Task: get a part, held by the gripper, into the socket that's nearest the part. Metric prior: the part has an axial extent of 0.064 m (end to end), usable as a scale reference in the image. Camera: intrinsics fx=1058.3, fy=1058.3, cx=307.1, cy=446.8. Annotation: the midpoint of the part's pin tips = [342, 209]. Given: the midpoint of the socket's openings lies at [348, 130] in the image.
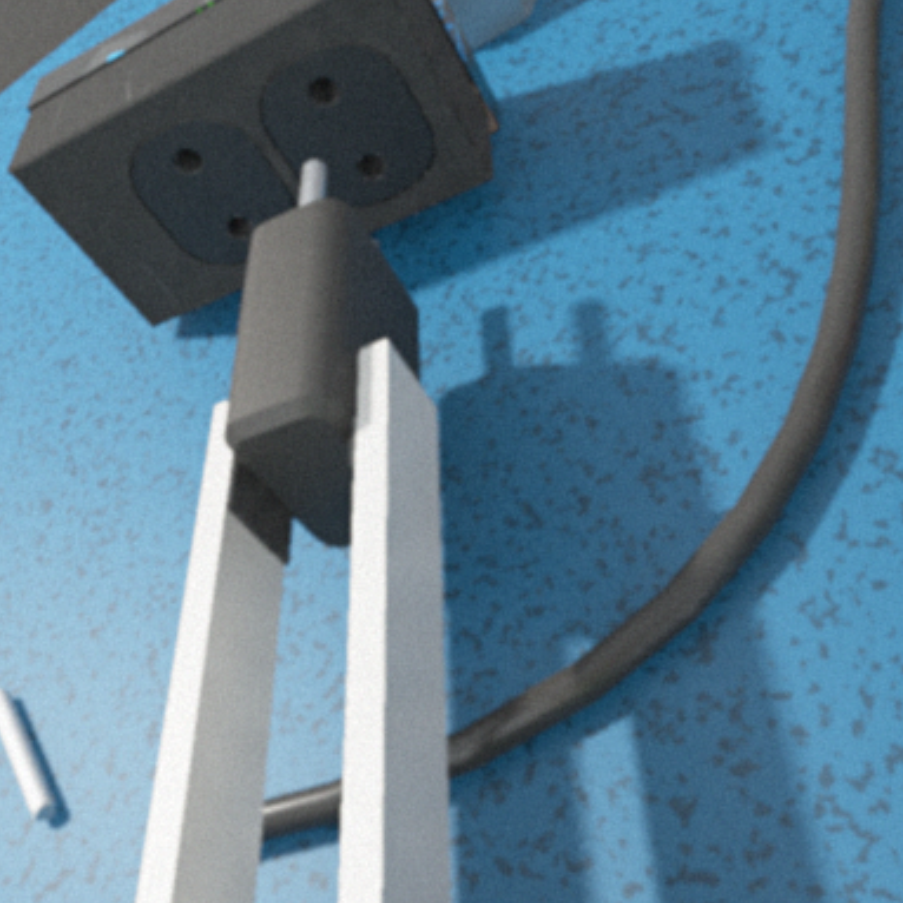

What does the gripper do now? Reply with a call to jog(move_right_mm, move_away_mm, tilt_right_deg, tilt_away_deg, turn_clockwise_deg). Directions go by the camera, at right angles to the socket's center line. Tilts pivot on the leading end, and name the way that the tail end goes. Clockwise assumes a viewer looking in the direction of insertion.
jog(0.2, -0.1, 0, 0, 0)
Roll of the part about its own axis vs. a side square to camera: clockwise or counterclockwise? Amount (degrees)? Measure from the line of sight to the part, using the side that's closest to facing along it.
Counterclockwise, 32°
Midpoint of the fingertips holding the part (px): [325, 405]
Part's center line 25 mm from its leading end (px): [336, 301]
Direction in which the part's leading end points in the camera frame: [0.06, -0.75, 0.66]
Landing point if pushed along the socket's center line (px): [347, 131]
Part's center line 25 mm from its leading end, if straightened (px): [336, 301]
